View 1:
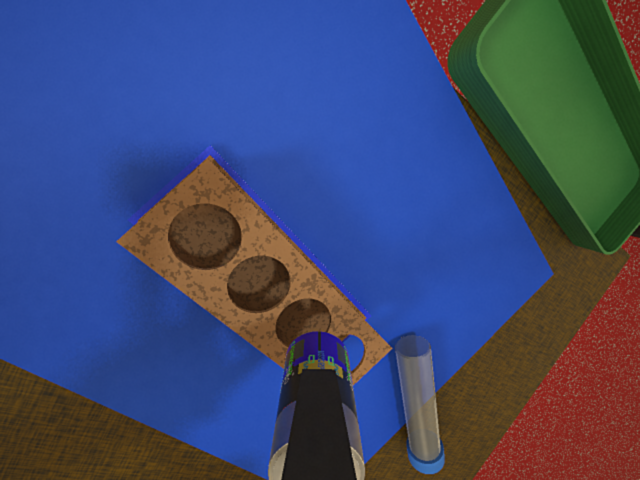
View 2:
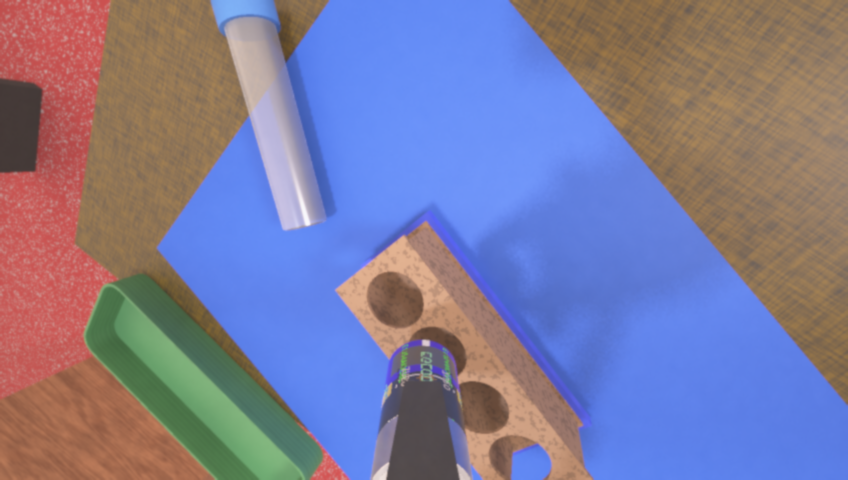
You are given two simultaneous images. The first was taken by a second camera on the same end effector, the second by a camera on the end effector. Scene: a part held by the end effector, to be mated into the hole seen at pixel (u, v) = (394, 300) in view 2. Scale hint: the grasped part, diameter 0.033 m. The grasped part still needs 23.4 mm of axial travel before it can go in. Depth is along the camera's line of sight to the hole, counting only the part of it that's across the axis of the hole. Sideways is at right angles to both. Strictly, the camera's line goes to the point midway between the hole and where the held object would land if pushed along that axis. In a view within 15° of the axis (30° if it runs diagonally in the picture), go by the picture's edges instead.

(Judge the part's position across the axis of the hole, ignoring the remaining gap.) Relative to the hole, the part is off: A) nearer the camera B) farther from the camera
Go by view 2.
B
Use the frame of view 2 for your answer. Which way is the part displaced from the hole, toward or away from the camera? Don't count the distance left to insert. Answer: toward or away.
away
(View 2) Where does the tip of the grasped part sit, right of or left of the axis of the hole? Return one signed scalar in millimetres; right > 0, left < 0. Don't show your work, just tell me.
31.4
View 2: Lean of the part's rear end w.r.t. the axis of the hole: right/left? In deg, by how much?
15.5 deg right
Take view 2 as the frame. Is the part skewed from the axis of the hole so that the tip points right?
No
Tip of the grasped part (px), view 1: (317, 358)
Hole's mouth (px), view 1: (341, 357)
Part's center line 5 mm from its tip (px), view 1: (317, 364)
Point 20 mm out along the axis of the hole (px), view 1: (353, 379)
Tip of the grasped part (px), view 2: (421, 369)
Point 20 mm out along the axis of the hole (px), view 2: (379, 317)
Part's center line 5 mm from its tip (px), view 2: (421, 376)
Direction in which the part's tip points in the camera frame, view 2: [0.00, -0.28, 0.96]
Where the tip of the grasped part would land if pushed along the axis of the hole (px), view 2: (434, 343)
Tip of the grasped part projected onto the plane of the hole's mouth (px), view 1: (305, 333)
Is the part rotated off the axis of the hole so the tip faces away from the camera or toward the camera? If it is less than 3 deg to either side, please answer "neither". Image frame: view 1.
Away
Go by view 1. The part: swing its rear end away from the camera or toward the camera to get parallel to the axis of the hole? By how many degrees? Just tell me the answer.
8.3 deg away
